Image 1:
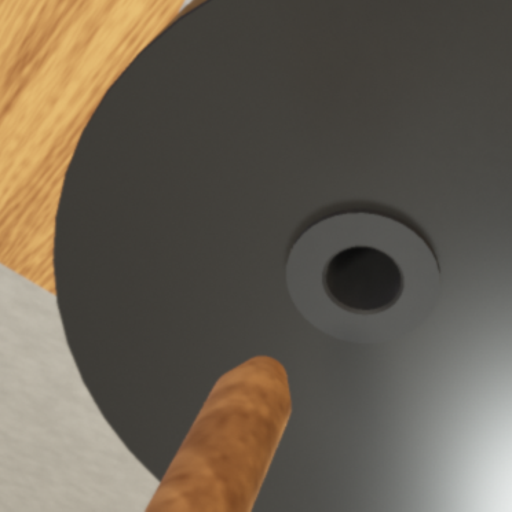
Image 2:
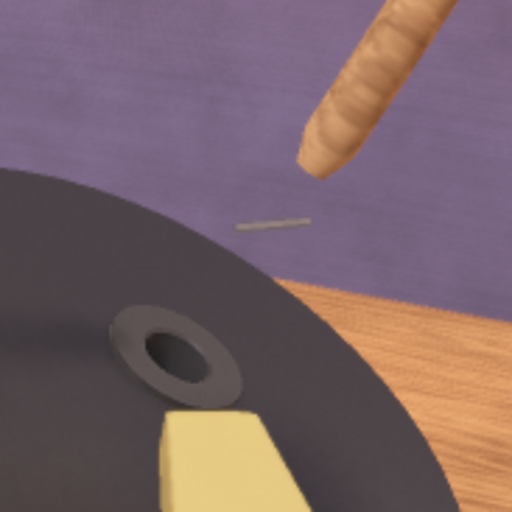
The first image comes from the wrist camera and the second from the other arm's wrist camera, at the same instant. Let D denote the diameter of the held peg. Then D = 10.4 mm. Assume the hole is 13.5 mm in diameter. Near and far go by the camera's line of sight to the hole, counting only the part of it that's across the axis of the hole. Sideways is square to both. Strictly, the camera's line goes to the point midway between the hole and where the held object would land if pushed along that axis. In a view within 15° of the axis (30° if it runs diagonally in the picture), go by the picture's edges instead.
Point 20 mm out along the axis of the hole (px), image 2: (231, 274)
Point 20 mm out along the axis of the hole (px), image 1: (347, 348)
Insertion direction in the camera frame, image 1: [0.02, -0.45, 0.89]
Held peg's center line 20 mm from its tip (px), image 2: (371, 78)

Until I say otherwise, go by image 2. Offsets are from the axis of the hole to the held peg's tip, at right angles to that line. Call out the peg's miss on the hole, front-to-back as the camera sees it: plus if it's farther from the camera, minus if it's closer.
+13 mm

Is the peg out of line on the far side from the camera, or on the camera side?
On the far side from the camera, 13 mm.
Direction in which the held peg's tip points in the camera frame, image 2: [-0.47, 0.78, 0.42]

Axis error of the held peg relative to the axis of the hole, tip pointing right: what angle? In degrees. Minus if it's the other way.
-1
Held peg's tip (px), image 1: (264, 375)
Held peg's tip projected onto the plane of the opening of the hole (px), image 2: (205, 331)

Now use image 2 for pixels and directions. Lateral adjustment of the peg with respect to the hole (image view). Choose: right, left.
Left

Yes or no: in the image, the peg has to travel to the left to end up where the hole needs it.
Yes

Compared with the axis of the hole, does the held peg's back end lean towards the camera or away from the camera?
Away
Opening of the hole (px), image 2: (178, 354)
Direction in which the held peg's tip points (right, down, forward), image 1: [0.07, -0.37, 0.93]
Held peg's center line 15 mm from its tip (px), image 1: (231, 444)
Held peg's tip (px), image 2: (311, 169)
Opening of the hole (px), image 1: (363, 280)
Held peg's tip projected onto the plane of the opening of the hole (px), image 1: (313, 230)
